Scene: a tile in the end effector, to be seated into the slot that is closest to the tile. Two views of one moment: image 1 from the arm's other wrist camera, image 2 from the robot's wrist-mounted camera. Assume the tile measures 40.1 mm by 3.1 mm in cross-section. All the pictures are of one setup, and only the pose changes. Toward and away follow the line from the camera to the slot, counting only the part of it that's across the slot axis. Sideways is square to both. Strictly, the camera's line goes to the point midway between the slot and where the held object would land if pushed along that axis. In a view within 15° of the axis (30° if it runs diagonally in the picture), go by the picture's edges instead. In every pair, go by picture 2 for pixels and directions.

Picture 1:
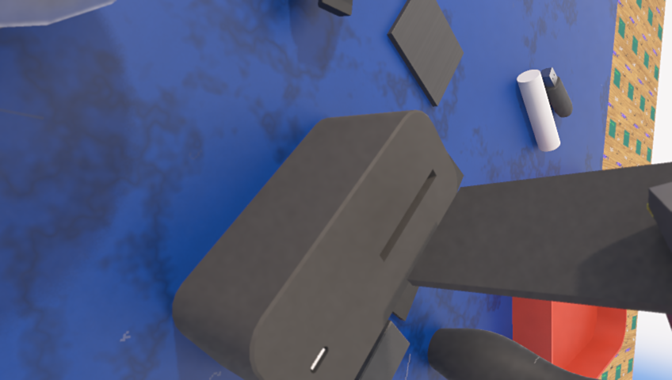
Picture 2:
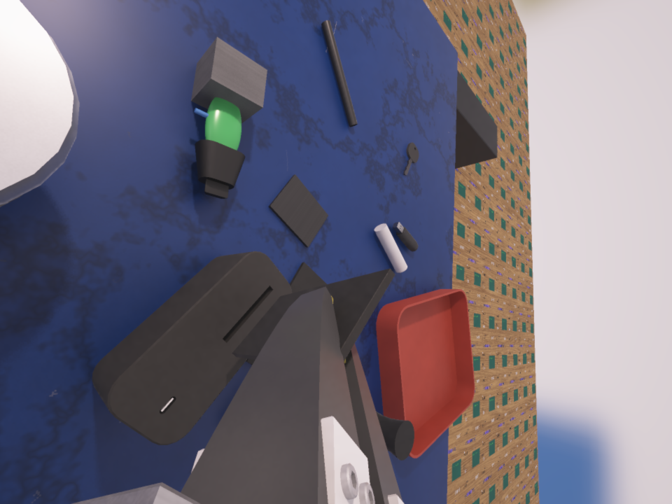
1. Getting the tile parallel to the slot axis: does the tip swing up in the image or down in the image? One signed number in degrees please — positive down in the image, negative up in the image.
-6
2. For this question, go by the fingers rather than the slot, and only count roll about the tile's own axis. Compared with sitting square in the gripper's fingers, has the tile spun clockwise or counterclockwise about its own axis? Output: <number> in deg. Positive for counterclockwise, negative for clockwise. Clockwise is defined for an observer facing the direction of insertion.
0
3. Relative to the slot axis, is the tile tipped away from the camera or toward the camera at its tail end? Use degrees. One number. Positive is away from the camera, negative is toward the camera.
-11
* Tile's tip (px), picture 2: (259, 324)

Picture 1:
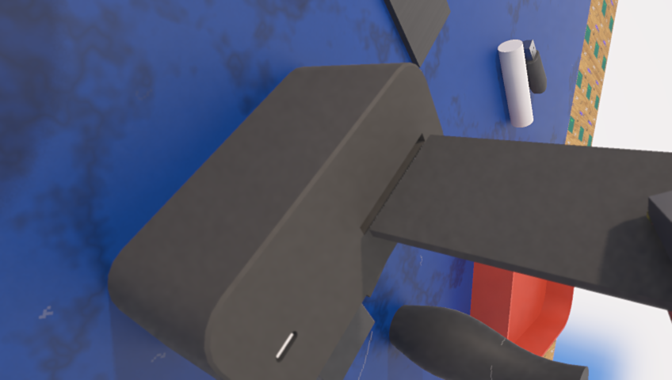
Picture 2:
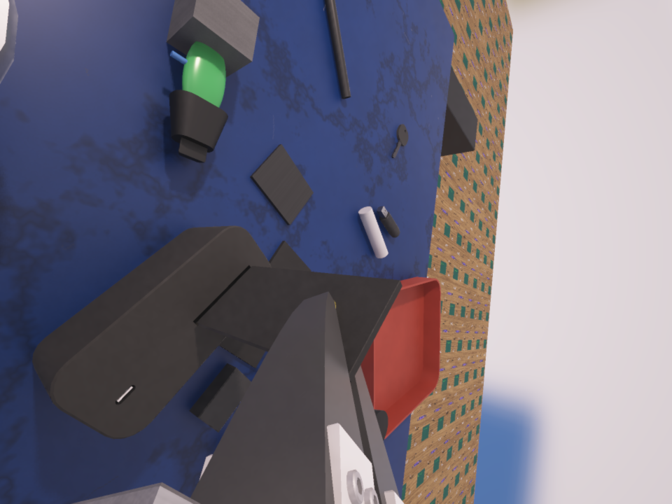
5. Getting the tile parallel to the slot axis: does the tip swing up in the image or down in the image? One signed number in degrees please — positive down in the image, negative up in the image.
0
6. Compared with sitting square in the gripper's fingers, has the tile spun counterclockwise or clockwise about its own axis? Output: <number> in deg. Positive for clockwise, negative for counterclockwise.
0
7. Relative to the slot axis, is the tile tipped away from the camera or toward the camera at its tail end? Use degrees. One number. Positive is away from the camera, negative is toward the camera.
0
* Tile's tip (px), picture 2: (228, 294)

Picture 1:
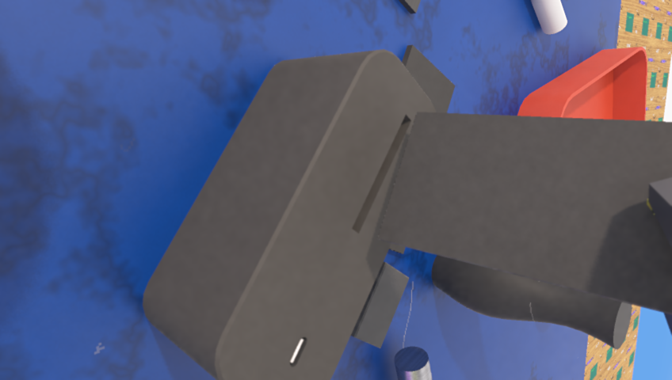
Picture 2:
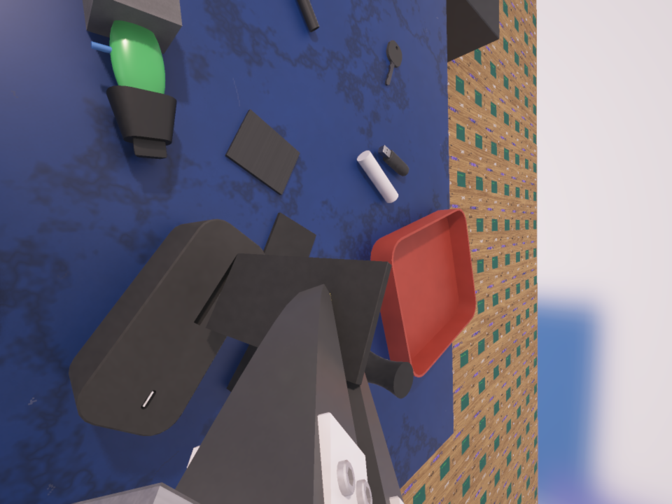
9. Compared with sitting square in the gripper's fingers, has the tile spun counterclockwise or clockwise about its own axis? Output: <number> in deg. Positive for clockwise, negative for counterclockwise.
-25
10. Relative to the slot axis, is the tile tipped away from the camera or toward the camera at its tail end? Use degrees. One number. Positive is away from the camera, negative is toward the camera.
6
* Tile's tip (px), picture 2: (224, 290)

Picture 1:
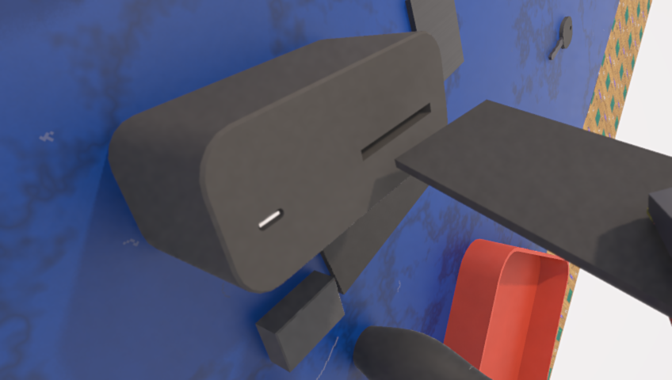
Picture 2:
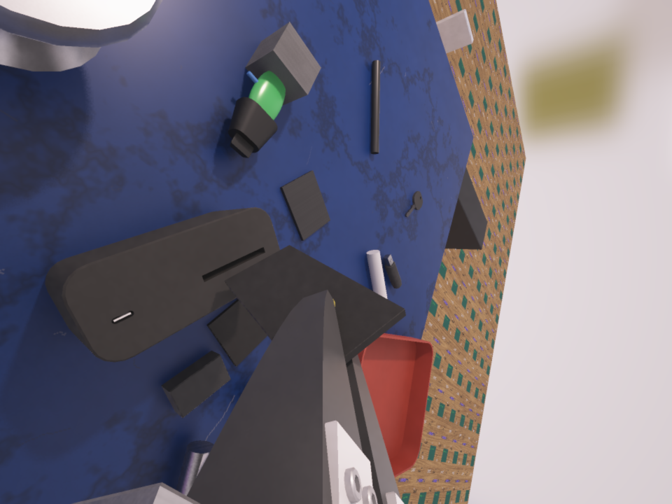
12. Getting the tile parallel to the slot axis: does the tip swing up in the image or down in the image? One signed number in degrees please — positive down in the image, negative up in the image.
15
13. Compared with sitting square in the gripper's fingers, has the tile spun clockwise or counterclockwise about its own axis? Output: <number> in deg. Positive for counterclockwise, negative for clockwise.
-9
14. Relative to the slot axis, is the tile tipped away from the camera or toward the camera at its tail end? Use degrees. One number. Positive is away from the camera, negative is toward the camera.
-12
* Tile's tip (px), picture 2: (259, 264)

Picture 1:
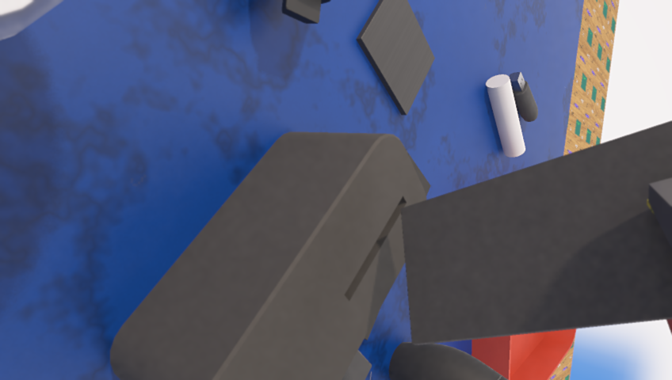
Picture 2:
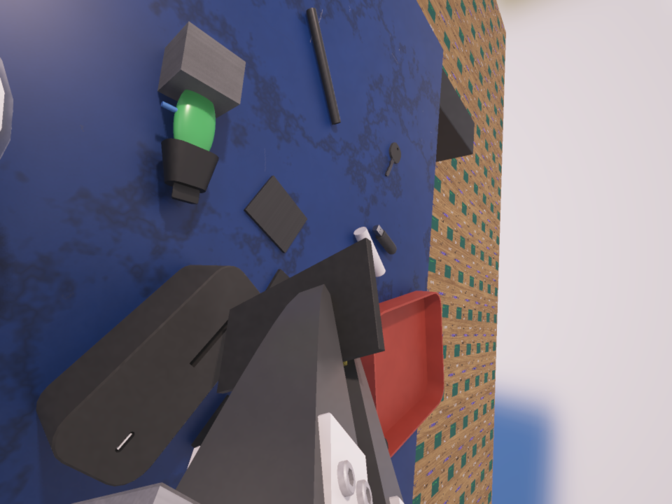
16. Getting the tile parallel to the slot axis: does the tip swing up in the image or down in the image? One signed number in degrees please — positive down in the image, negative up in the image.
-21
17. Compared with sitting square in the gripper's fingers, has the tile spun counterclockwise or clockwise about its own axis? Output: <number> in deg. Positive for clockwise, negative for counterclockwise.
-23
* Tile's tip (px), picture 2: (226, 348)
